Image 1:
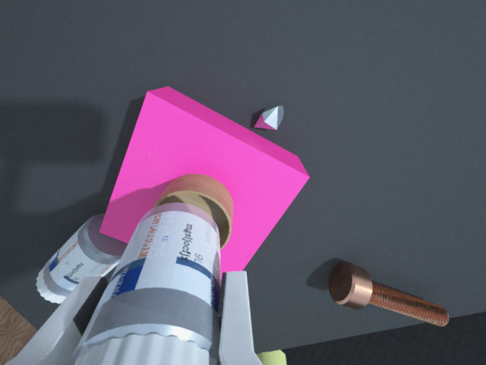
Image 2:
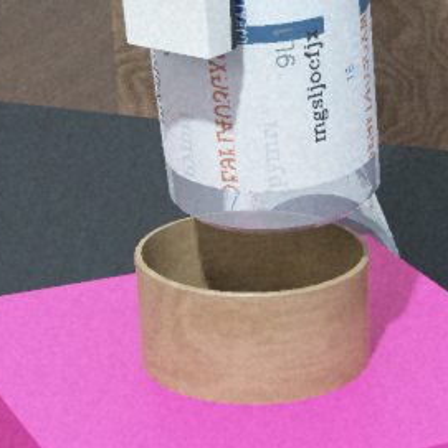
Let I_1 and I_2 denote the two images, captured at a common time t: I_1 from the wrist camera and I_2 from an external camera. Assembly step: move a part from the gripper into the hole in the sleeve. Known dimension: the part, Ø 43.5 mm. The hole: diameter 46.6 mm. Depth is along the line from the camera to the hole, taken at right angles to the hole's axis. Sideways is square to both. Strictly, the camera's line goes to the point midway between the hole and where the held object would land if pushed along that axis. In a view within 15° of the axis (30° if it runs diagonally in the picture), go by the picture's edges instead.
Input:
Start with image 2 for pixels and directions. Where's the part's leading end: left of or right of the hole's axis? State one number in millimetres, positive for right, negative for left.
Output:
5.1

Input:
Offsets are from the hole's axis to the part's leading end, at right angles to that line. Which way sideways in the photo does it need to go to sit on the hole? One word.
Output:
left

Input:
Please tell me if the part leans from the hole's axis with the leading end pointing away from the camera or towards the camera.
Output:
Away

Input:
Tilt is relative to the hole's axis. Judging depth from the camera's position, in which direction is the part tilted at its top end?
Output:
Toward the camera's position

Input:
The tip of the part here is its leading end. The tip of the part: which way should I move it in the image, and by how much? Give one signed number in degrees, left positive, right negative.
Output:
4°

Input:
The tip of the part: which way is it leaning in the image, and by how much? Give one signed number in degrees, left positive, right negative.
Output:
-4°
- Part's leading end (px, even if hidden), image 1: [179, 235]
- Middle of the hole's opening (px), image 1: [190, 227]
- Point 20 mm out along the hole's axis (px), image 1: [182, 250]
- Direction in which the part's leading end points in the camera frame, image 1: [-0.10, -0.41, 0.90]
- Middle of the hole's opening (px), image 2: [253, 249]
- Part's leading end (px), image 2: [276, 190]
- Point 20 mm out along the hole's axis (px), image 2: [250, 159]
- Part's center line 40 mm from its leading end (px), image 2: [258, 4]
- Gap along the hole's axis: 13.3 mm
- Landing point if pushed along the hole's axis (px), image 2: [277, 249]
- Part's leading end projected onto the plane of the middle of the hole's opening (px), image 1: [184, 221]

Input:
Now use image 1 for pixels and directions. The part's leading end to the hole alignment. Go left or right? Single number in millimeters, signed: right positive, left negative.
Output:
4.4
